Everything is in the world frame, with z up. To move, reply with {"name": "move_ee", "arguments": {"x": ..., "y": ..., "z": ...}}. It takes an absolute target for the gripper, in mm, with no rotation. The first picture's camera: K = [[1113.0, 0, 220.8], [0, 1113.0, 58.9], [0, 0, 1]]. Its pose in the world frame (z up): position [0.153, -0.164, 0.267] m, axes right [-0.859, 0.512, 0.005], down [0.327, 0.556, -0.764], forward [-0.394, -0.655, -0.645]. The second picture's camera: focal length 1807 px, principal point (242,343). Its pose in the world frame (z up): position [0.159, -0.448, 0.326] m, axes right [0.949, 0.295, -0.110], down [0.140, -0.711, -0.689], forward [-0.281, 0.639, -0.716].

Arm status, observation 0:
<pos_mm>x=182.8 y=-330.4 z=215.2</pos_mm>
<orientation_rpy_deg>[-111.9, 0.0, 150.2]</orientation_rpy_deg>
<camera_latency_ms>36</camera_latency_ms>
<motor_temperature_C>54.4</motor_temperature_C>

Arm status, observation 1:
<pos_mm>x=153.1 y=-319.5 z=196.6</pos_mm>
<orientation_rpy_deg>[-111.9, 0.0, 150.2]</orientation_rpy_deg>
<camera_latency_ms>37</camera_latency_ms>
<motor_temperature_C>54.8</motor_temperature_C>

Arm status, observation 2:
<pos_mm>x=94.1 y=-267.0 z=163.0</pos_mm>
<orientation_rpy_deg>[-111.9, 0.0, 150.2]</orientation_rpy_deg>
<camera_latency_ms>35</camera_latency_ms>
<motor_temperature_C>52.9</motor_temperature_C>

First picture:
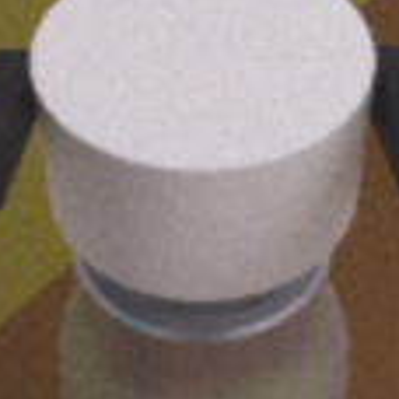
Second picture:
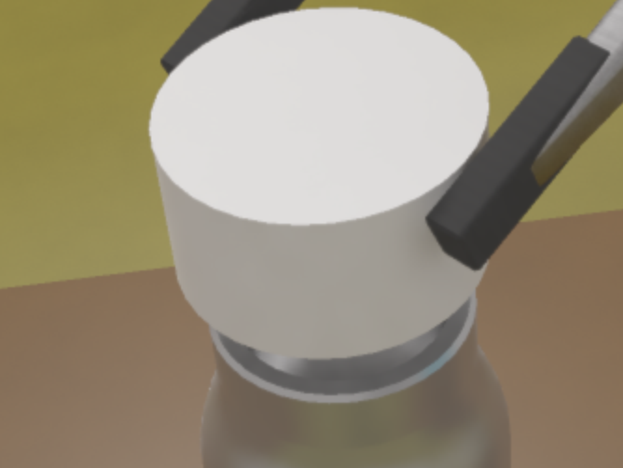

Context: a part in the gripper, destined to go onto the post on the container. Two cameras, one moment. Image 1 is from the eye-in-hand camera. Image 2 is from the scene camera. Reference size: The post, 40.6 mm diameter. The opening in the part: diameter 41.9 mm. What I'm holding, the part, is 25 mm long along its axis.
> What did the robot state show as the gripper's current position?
x=94.1 y=-267.0 z=163.0
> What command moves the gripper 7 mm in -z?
{"name": "move_ee", "arguments": {"x": 94.1, "y": -267.0, "z": 156.0}}
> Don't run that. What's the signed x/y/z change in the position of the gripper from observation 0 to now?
x=-88.7 y=63.4 z=-52.2
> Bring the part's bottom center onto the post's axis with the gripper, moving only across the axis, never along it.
{"name": "move_ee", "arguments": {"x": 94.6, "y": -266.7, "z": 163.0}}
